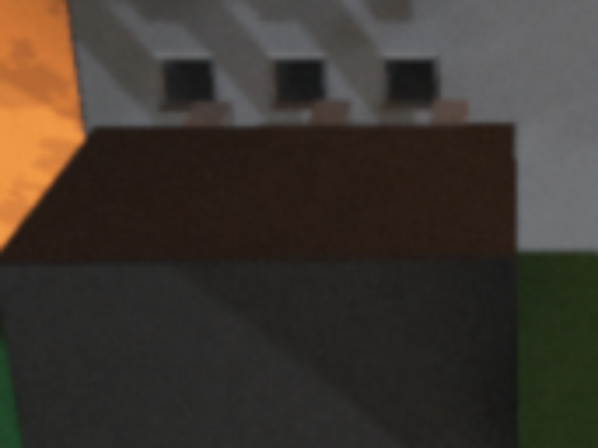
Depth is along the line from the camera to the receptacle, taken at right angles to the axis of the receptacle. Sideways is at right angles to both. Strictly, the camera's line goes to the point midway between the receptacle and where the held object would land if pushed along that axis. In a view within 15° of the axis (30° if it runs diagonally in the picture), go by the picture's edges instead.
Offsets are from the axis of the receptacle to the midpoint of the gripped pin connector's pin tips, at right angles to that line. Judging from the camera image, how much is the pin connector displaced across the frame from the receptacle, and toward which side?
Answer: 5 mm toward the right
